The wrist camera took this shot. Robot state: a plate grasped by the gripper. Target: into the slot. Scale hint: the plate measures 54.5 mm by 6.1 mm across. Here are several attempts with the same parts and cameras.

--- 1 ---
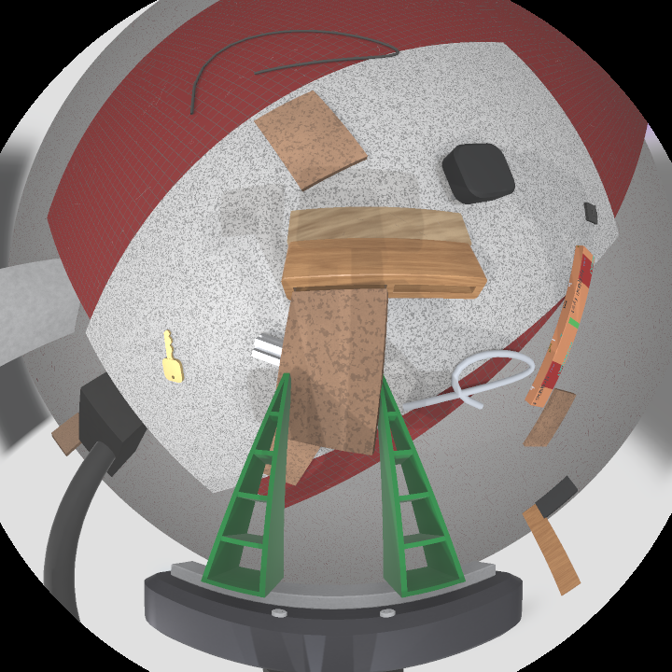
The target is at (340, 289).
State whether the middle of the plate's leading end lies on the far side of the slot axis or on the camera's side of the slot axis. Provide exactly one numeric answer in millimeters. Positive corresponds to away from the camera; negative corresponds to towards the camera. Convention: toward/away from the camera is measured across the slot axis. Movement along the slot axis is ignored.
-7.1

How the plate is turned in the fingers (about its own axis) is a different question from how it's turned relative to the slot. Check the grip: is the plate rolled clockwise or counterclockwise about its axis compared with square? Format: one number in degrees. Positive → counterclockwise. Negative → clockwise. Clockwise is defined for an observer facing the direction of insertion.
+19

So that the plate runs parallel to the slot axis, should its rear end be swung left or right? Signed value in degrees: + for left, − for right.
-7

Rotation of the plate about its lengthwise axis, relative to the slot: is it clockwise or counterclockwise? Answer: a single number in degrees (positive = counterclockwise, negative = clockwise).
+14

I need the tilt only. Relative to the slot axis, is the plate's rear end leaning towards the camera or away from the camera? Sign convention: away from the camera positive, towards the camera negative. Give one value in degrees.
+15

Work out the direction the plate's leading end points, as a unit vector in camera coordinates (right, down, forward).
[0.12, -0.96, 0.24]

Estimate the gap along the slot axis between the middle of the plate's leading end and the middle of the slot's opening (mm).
7.8 mm

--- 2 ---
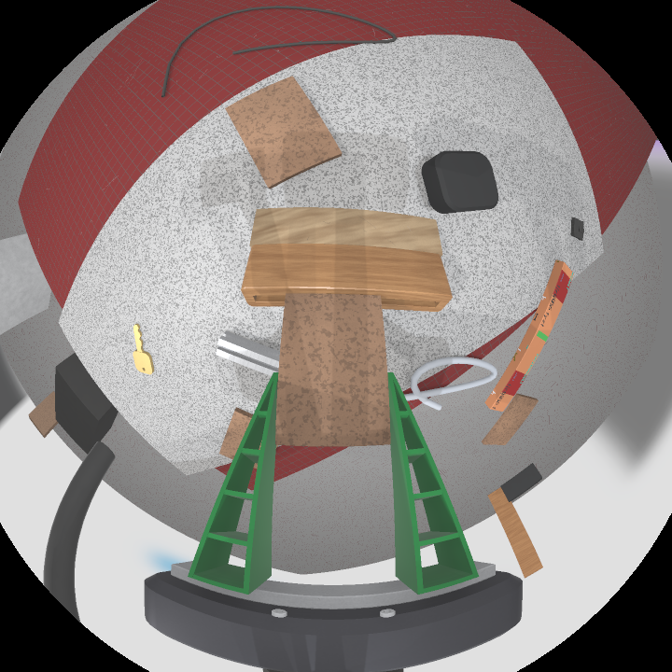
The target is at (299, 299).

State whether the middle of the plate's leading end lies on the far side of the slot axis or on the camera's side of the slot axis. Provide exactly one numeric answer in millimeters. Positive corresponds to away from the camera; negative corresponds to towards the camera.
-4.4

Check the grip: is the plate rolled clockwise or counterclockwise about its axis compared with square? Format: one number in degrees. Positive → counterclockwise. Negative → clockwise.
-2

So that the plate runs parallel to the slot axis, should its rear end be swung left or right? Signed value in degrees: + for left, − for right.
0

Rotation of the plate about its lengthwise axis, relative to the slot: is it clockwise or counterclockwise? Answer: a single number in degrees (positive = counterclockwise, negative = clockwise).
+1

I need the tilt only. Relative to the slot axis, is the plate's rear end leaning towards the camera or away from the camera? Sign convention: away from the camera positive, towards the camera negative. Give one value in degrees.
0

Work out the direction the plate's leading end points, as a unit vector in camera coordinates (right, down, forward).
[0.00, -0.93, 0.38]

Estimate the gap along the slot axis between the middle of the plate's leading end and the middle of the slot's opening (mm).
0.1 mm

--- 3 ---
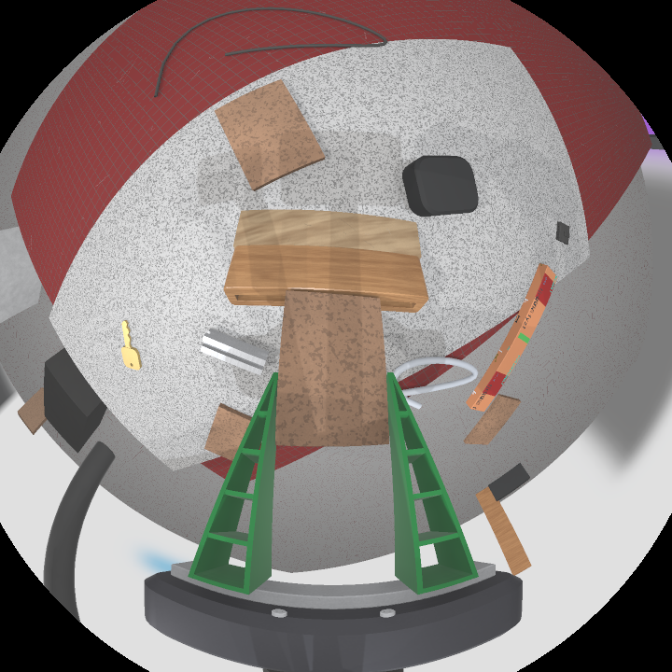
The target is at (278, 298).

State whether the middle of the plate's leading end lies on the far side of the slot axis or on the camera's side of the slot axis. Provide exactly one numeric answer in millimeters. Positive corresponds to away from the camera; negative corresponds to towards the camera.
-10.5

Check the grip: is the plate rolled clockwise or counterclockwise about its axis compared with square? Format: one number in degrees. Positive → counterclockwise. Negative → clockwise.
-9

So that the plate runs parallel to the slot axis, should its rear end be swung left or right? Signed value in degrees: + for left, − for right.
0

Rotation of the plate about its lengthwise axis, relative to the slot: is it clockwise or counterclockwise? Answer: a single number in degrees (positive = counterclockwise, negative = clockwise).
-3

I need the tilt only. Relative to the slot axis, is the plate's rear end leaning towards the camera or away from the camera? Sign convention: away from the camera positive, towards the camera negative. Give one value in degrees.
0

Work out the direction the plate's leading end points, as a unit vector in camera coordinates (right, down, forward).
[0.00, -0.93, 0.38]

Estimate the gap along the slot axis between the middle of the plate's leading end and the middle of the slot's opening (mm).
2.7 mm

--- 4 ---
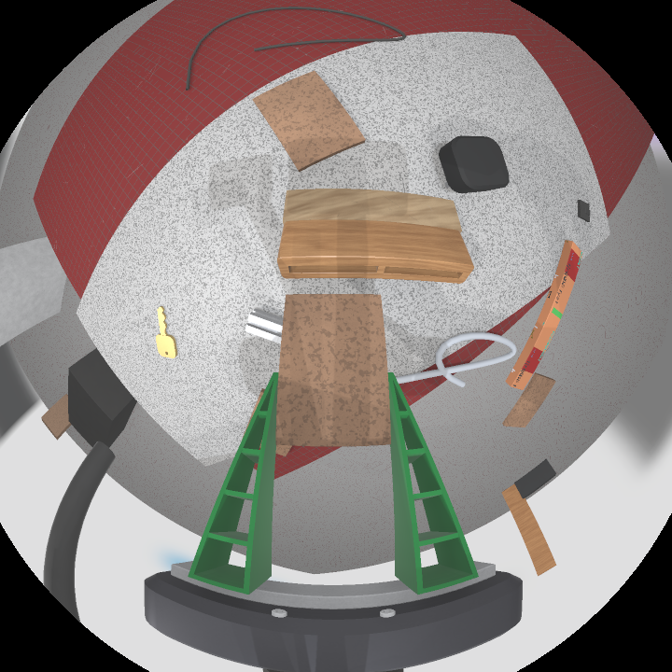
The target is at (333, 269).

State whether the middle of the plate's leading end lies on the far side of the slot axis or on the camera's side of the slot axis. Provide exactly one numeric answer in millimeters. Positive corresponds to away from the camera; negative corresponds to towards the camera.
0.0

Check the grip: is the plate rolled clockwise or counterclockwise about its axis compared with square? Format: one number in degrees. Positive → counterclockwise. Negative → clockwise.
0

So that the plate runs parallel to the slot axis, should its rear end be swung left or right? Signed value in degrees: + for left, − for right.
0

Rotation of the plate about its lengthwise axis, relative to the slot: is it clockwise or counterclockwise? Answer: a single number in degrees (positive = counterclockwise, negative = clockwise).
0

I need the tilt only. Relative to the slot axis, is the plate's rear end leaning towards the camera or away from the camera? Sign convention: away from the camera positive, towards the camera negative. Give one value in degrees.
0

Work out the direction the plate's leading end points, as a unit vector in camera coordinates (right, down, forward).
[0.00, -0.93, 0.38]

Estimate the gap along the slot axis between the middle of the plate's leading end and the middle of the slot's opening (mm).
20.3 mm

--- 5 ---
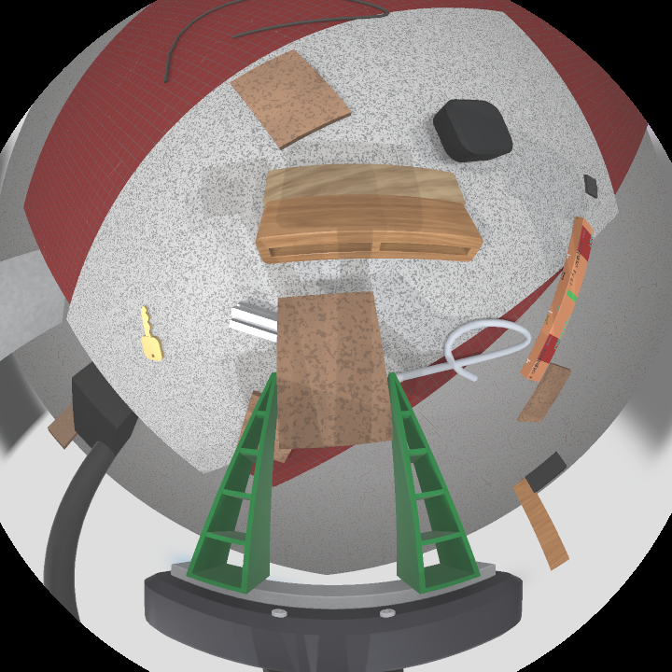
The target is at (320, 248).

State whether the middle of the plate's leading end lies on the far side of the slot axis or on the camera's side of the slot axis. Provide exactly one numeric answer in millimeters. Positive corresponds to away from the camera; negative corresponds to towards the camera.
+22.3

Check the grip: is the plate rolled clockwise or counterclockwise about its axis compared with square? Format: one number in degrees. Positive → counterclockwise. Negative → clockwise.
0

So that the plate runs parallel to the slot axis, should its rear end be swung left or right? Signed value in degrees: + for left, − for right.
+3

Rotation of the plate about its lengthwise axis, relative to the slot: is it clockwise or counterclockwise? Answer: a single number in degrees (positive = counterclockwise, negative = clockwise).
-2

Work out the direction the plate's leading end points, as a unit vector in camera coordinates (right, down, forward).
[-0.08, -0.92, 0.37]

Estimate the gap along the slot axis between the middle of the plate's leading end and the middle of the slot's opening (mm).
16.8 mm

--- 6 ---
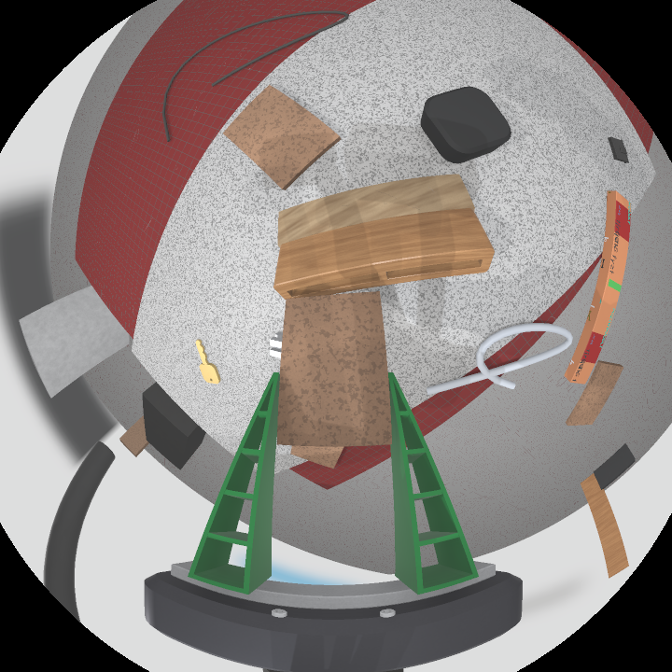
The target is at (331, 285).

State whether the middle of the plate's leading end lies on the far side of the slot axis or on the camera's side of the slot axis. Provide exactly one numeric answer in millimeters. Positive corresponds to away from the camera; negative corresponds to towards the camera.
+3.3

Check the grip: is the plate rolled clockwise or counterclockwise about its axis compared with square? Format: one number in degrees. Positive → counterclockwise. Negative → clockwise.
+8

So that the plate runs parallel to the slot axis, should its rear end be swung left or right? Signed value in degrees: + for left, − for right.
0

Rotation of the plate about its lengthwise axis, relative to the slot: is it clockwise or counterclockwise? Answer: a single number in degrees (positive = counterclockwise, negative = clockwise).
-11

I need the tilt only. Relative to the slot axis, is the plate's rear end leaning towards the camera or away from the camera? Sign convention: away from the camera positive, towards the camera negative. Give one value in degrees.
-1

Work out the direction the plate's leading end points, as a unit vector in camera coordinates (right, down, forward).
[-0.01, -0.92, 0.39]

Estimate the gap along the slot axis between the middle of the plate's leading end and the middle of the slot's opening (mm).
6.1 mm

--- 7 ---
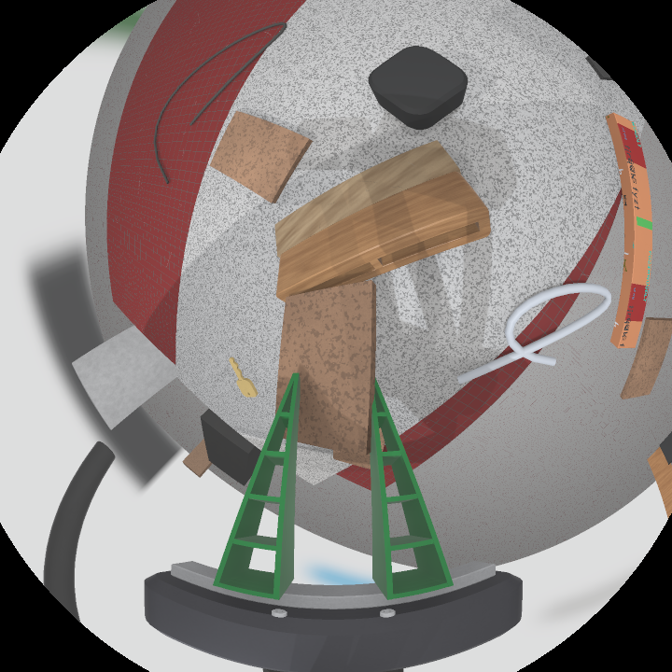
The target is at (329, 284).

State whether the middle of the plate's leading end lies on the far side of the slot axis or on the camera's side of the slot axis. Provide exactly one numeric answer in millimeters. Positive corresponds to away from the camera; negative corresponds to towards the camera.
-4.1

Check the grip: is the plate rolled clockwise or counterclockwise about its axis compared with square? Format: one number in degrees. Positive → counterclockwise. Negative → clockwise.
+30

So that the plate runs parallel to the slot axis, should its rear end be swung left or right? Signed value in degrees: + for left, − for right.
-6

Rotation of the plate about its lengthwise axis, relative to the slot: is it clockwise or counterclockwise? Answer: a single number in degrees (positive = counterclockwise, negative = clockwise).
-4

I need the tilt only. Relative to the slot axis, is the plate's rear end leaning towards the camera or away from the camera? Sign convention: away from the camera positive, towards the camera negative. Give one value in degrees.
+11

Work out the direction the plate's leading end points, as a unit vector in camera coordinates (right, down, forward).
[0.05, -0.97, 0.22]

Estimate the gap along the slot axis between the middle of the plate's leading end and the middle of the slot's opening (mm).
7.3 mm
